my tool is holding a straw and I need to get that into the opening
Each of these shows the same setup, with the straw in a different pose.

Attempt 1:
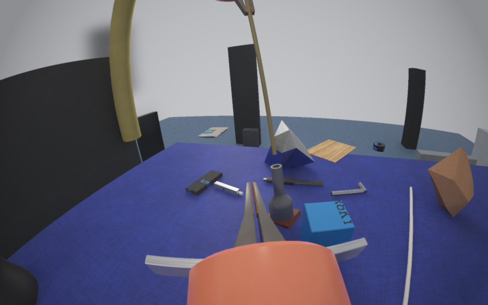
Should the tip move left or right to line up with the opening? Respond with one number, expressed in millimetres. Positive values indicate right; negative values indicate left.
0.0
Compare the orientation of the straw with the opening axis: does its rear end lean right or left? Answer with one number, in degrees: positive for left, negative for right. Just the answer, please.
0
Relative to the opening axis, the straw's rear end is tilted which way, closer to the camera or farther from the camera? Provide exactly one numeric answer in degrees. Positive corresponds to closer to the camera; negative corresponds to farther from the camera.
0
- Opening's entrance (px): (276, 166)
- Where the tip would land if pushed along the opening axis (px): (276, 166)

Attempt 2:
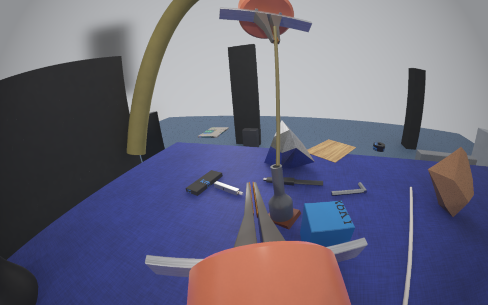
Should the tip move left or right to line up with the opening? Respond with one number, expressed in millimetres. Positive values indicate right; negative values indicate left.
-1.8
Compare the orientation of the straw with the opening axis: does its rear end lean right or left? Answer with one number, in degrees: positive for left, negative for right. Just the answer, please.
-9
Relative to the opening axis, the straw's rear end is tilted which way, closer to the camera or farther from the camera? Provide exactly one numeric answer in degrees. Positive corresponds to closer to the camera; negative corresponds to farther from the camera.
-20
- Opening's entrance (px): (276, 166)
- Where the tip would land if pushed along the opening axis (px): (277, 166)

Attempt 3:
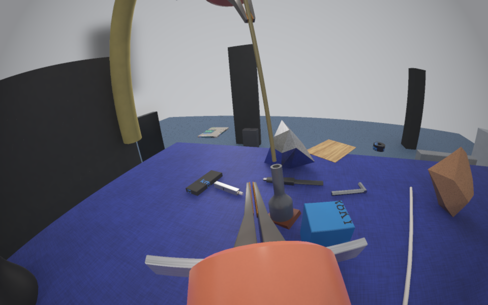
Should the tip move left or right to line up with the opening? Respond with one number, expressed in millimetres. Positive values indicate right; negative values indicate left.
1.1
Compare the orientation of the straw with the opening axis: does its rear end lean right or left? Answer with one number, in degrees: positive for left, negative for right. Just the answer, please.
0
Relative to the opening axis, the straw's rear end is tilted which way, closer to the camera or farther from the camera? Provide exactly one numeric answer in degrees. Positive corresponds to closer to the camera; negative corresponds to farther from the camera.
0
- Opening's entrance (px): (276, 166)
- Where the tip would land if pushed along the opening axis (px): (275, 166)

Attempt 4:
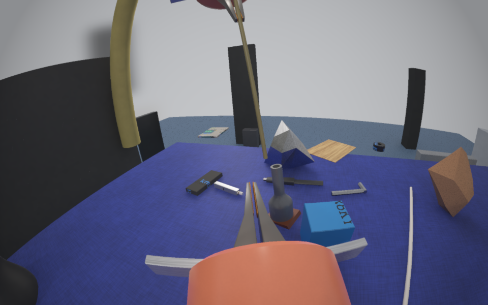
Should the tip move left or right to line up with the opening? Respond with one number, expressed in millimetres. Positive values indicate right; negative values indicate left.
9.2
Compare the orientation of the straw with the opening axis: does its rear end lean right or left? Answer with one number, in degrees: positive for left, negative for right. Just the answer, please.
0
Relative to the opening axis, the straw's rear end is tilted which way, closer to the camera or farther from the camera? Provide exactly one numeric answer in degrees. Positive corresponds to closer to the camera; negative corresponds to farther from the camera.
-2
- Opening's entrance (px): (276, 166)
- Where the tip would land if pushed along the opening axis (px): (267, 167)

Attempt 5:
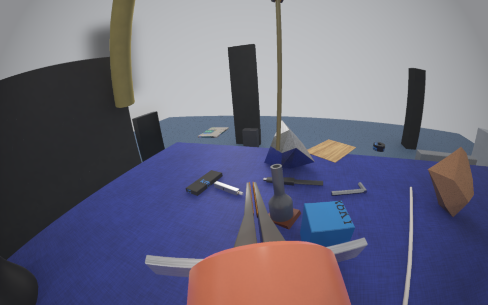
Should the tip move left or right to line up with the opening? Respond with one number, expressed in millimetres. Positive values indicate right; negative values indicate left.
-3.7
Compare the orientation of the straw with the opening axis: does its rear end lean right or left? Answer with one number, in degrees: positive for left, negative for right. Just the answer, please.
-9
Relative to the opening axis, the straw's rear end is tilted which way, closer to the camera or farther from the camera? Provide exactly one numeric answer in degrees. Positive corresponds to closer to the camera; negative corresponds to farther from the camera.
7
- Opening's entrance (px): (276, 166)
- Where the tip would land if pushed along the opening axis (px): (279, 165)

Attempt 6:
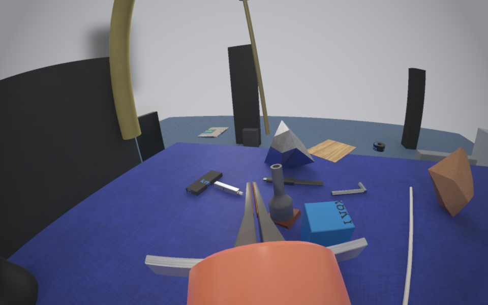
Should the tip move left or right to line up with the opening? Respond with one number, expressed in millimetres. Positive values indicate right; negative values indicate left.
3.6
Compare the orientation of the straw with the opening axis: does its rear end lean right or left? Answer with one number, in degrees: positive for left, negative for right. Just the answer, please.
-1
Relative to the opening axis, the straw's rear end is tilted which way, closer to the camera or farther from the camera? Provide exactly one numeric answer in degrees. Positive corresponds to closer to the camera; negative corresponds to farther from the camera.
1
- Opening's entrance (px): (276, 166)
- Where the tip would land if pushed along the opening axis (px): (272, 164)
